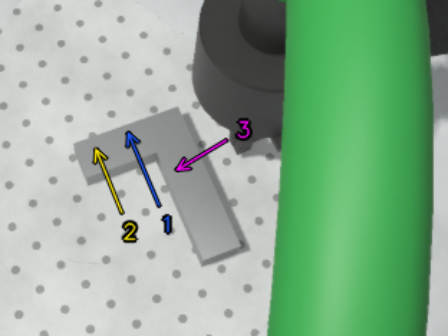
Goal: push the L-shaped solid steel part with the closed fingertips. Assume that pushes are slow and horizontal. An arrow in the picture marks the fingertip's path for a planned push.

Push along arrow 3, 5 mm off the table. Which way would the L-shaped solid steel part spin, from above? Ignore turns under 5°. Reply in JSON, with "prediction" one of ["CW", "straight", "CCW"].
{"prediction": "straight"}
